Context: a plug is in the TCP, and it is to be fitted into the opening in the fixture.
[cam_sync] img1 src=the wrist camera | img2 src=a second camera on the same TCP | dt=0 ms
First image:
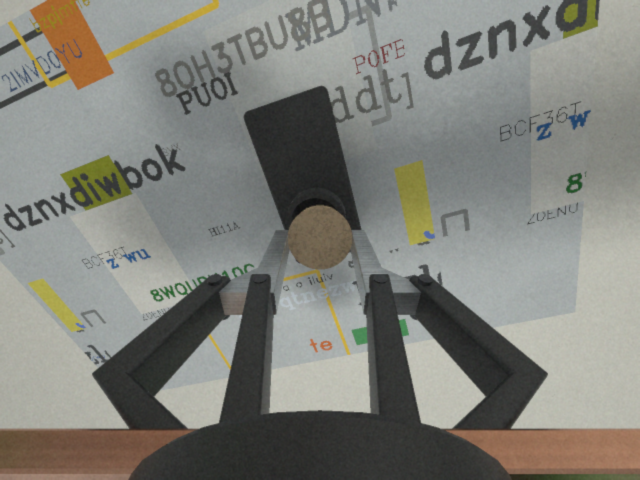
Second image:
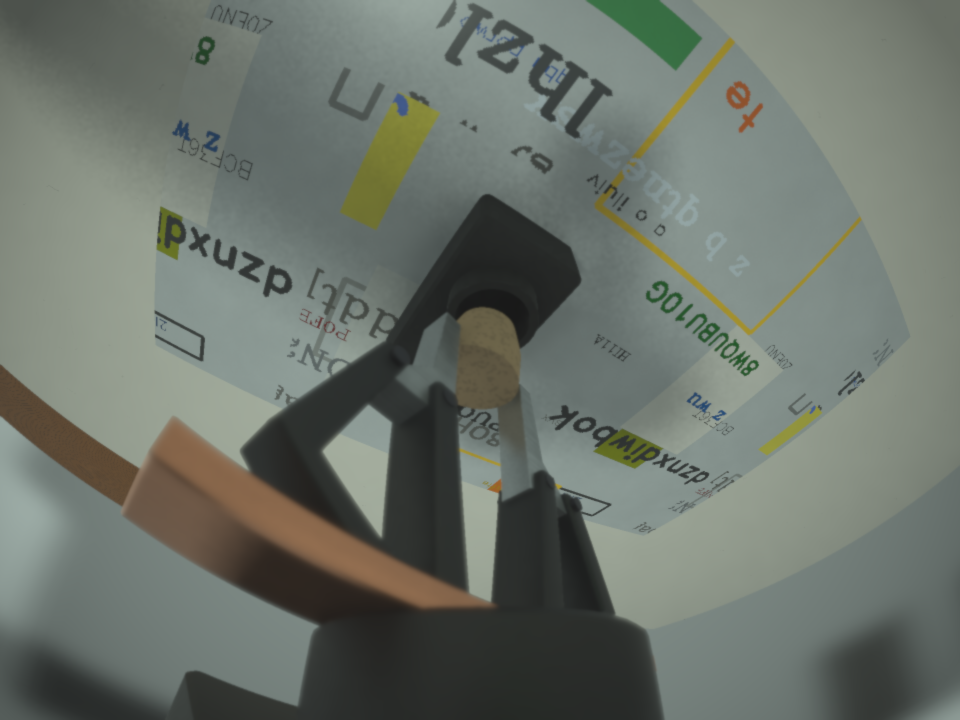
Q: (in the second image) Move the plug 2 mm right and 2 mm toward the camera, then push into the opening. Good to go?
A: Not yet. That move goes the wrong way. Swing the plug's rear end 8.6° right and 3.3° toward the camera, pivoting on its leading end. Move the plug 2 mm right and 2 mm away from the camera. Then push it straight in.

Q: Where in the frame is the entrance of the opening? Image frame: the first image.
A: [315, 222]

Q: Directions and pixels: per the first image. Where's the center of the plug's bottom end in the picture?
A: [319, 228]

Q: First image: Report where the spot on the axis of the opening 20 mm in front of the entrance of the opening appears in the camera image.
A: [312, 235]

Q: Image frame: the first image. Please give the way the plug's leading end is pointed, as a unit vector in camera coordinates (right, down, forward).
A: [0.00, -0.26, 0.97]

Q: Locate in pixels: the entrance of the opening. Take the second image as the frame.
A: [492, 321]

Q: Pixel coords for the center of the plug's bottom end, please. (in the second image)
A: [486, 331]

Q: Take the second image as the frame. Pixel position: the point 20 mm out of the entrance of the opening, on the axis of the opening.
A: [491, 354]

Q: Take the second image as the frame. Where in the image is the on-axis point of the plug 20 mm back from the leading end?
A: [475, 369]

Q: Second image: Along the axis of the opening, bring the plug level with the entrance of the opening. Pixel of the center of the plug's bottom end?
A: [486, 316]

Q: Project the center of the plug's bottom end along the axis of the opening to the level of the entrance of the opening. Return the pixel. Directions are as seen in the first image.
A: [320, 222]
